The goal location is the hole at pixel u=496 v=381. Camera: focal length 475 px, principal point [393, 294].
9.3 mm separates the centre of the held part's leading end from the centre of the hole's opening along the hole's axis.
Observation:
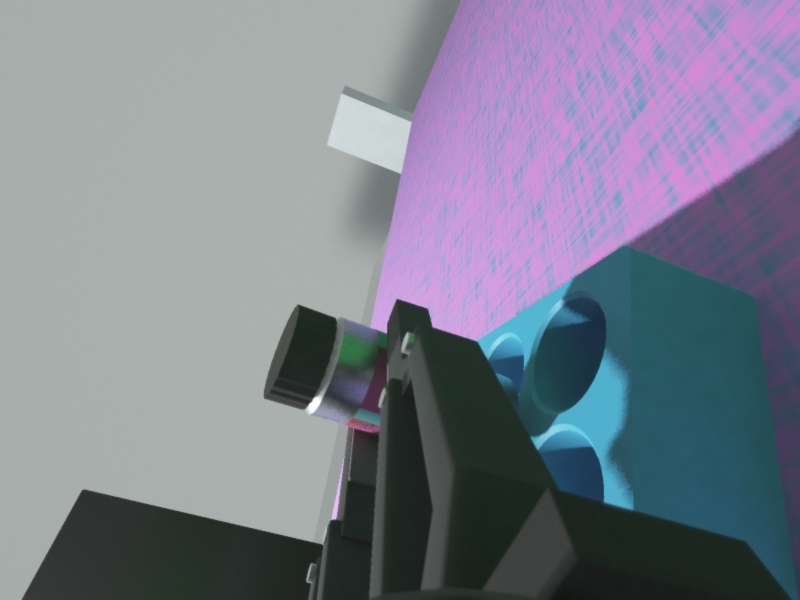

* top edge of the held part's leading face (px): [506, 382]
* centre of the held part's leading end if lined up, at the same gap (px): [476, 374]
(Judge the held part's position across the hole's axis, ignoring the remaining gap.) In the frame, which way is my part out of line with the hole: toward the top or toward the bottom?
bottom
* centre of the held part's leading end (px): [495, 420]
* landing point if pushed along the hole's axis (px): [518, 427]
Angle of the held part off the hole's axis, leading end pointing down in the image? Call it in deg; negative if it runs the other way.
2
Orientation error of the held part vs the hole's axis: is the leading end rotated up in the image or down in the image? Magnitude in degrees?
down, 2 degrees
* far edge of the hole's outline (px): [478, 377]
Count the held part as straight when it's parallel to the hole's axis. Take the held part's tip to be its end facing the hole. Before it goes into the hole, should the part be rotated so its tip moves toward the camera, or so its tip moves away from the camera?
It should be rotated so its tip moves toward the camera.
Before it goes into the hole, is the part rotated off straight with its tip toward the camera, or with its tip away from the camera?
It's rotated with its tip away from the camera.
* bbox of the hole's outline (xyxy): [474, 336, 521, 428]
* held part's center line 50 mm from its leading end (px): [365, 378]
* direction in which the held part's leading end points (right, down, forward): [0.89, 0.35, 0.29]
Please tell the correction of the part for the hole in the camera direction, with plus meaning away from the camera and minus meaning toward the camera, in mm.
+27.5 mm
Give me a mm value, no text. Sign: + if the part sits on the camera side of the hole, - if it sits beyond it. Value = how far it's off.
27.5
